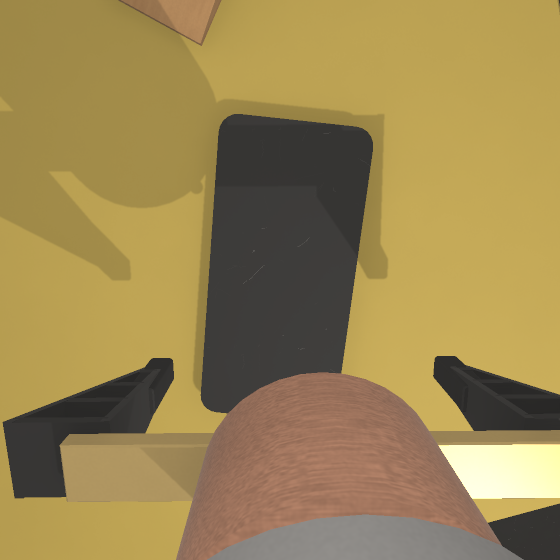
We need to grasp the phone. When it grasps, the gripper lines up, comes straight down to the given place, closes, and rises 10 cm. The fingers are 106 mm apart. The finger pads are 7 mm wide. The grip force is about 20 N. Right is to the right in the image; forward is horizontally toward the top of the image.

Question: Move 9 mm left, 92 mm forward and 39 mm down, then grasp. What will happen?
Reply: It's held firmly, and lifts cleanly.

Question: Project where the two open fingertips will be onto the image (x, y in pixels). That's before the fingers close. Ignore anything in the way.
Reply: [164, 143] and [398, 142]

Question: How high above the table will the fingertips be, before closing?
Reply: 5 mm

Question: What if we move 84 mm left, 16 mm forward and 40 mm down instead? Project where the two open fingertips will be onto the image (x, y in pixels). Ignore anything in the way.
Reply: [22, 304] and [237, 303]

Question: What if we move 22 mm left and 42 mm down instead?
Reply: [150, 334] and [358, 333]

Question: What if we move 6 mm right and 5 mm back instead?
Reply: [188, 381] and [445, 379]

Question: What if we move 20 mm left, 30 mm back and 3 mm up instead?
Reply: [126, 439] and [382, 437]

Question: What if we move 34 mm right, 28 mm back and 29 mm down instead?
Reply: [261, 398] and [476, 396]

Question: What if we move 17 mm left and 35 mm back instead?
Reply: [137, 445] and [386, 443]

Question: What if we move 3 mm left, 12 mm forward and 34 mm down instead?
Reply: [183, 317] and [403, 315]
